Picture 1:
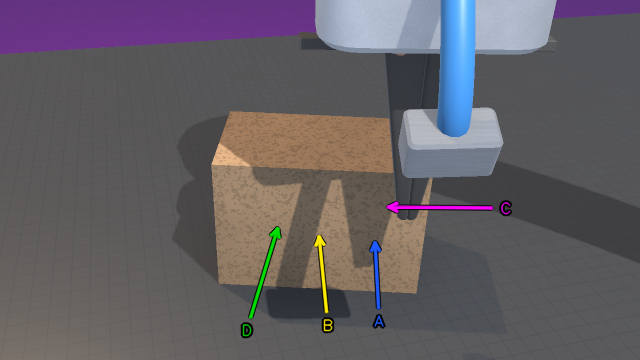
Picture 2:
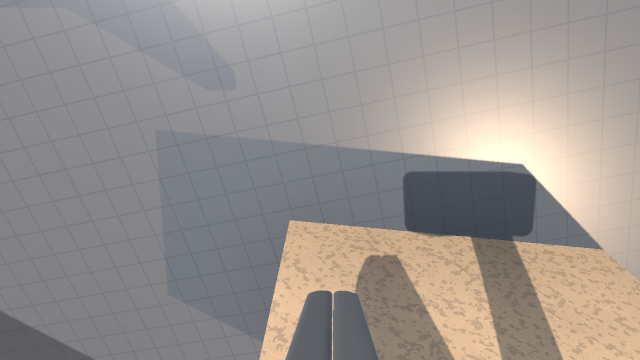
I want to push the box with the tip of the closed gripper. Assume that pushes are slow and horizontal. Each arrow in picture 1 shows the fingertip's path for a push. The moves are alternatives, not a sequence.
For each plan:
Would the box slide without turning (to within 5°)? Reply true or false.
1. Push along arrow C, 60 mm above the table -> false
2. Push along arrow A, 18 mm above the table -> false
